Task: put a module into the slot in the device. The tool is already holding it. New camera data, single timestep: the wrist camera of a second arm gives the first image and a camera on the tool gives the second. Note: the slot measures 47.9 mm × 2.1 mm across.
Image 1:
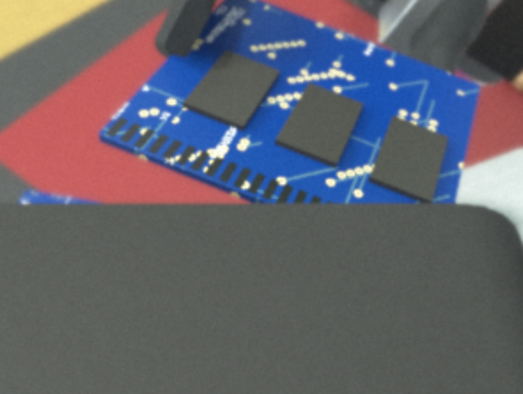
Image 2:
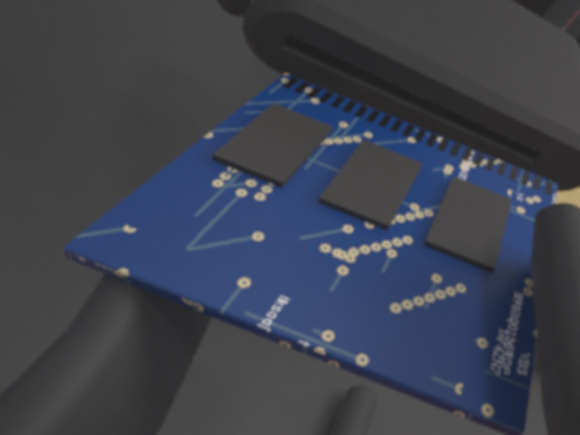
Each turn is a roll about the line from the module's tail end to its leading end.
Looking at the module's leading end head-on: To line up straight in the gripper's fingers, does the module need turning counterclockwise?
no
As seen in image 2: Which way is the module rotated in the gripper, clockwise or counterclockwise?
clockwise
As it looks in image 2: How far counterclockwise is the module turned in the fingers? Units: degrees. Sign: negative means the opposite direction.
-19
